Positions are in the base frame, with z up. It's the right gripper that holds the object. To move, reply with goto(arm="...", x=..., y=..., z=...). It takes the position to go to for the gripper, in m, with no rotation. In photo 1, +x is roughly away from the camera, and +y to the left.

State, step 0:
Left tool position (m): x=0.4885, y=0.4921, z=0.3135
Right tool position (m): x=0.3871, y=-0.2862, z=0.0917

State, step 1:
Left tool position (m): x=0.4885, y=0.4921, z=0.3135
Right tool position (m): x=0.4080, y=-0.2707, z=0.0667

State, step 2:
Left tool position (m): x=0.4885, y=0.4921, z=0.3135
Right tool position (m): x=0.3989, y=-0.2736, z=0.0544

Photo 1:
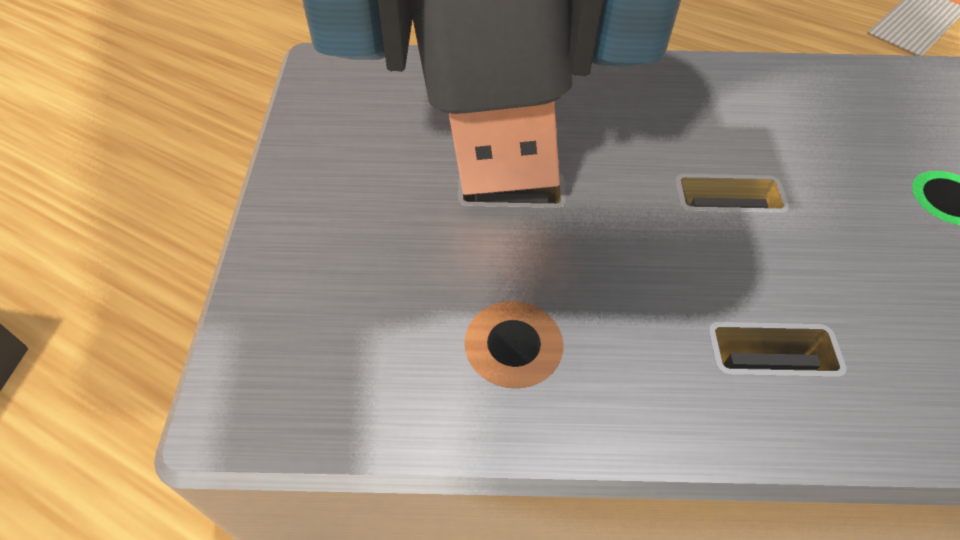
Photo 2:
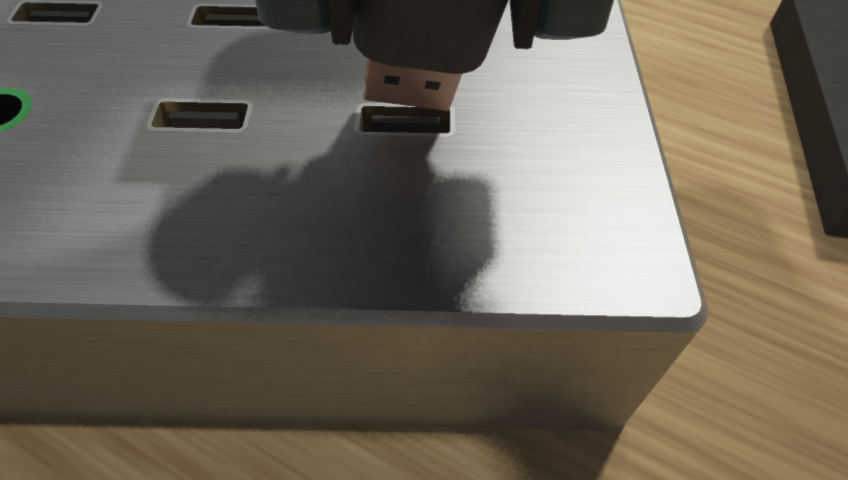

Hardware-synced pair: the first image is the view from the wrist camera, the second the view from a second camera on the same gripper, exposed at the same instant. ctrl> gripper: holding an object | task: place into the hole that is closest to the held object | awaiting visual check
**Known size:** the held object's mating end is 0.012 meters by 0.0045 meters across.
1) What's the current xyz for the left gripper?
x=0.4885, y=0.4921, z=0.3135

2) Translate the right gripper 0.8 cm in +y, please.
goto(arm="right", x=0.3989, y=-0.2656, z=0.0544)

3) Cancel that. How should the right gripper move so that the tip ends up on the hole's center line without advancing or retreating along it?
goto(arm="right", x=0.4009, y=-0.2739, z=0.0544)

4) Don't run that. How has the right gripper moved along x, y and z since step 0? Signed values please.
x=0.0118, y=0.0126, z=-0.0373
